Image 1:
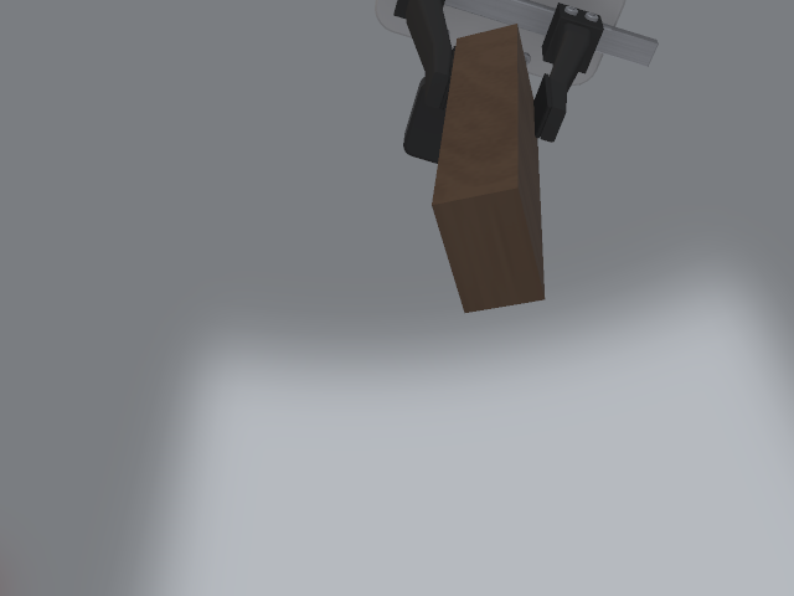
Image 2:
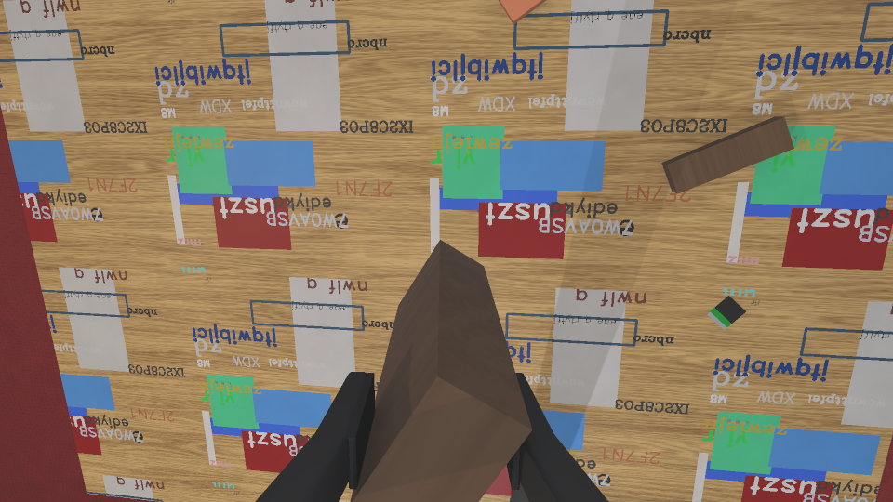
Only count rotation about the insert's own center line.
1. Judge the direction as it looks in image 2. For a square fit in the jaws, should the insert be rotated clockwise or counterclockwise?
Counterclockwise
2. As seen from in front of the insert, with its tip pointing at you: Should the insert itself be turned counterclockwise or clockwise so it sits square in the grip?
Clockwise
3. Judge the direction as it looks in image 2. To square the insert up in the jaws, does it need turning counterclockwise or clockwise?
Counterclockwise
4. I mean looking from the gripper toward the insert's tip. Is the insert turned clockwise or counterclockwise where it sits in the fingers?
Clockwise
